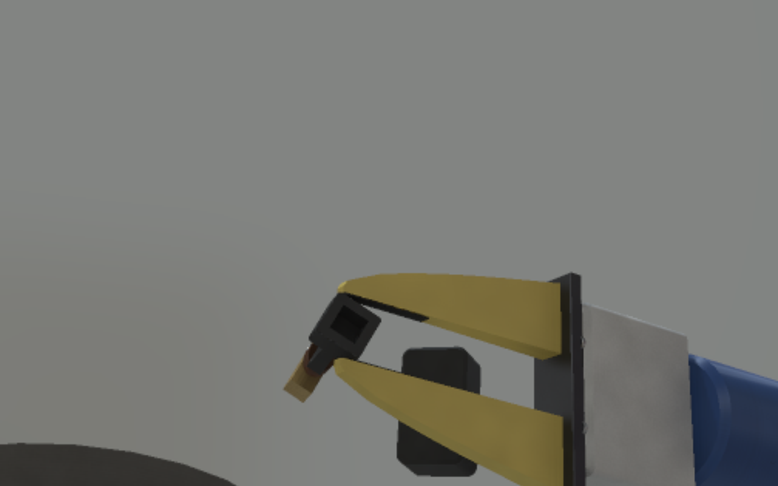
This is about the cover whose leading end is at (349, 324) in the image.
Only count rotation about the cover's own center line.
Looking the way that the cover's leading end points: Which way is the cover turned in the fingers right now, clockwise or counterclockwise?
counterclockwise
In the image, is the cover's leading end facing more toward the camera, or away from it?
toward
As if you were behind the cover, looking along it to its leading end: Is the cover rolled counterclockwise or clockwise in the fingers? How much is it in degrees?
27° counterclockwise
